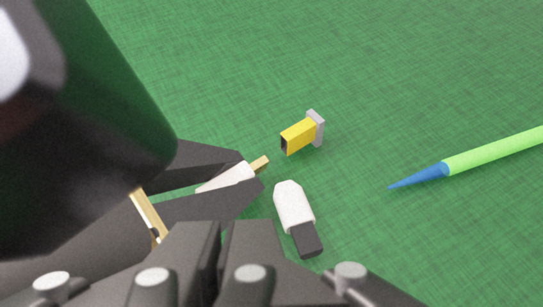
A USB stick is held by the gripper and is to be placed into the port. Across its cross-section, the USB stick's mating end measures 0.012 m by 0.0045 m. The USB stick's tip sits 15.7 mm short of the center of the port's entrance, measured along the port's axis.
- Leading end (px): (265, 162)
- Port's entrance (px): (283, 145)
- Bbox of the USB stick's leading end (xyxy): [261, 154, 269, 169]
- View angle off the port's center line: 68°
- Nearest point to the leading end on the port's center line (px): (261, 157)
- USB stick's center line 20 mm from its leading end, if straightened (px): (235, 179)
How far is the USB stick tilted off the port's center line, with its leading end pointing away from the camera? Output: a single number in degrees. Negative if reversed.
3
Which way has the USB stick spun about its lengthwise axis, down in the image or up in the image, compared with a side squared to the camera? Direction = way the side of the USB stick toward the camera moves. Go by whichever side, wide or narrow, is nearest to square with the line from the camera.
Up
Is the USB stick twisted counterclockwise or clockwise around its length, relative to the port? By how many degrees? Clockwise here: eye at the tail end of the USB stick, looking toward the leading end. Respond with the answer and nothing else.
Clockwise, 15°
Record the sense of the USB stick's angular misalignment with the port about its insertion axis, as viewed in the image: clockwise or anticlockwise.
clockwise
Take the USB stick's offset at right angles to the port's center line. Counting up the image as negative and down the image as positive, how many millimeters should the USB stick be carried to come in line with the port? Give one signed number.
-3.0 mm
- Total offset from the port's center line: 3.4 mm
